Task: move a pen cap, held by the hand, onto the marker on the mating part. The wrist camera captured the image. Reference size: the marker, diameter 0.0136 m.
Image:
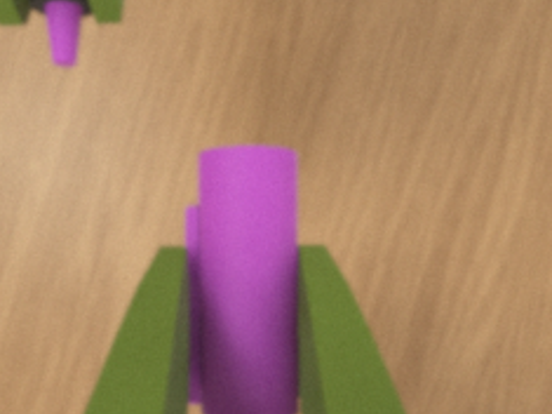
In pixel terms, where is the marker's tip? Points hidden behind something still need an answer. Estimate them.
(64, 64)

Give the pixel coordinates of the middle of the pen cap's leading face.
(247, 153)

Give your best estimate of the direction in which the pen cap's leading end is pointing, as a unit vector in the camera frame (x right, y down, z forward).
[-0.01, -1.00, 0.01]

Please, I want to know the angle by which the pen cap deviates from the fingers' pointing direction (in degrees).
50 degrees

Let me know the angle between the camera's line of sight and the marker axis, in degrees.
76 degrees

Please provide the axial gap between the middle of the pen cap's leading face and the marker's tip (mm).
18 mm

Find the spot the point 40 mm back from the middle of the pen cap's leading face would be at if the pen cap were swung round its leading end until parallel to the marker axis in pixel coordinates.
(252, 375)

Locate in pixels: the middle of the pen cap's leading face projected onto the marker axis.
(66, 159)

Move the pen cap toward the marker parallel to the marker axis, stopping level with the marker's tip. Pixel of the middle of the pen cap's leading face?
(245, 53)

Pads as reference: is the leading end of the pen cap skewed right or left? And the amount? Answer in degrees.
0 degrees

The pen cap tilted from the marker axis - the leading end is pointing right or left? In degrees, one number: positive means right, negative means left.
+1

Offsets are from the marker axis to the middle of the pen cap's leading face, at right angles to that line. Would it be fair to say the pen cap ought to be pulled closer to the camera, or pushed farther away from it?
pushed

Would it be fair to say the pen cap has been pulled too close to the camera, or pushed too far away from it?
pulled
